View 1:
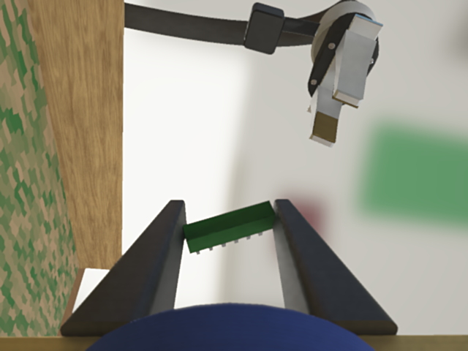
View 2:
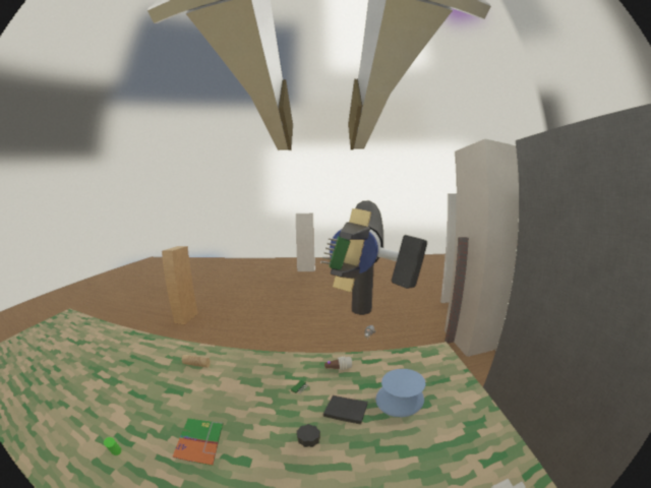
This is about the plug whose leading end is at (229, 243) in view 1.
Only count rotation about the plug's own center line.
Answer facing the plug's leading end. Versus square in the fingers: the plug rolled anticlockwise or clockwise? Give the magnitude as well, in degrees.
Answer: 18 deg clockwise

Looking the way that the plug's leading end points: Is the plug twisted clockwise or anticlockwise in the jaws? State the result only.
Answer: Anticlockwise

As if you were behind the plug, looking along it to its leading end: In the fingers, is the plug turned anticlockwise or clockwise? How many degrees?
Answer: 18 deg anticlockwise

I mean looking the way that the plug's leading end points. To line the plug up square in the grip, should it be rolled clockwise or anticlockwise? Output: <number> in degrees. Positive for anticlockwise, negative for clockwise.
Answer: -18
